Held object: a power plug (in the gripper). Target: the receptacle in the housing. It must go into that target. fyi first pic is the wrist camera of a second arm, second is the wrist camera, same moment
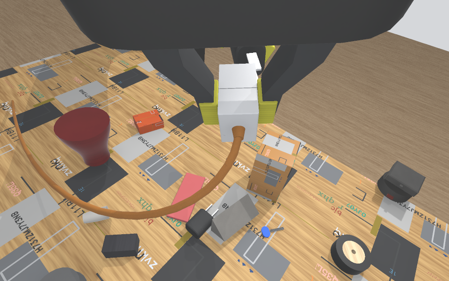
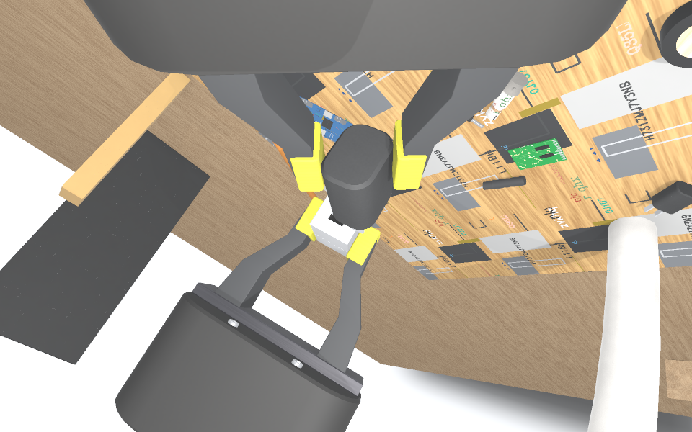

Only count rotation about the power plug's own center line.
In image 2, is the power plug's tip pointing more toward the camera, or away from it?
Away
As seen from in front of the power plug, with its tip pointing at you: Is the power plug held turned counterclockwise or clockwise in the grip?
Counterclockwise
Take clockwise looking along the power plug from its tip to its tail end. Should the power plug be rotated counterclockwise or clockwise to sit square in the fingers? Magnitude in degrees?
Clockwise, 30°
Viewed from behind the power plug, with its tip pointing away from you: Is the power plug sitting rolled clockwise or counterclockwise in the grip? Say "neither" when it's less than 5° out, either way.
Clockwise
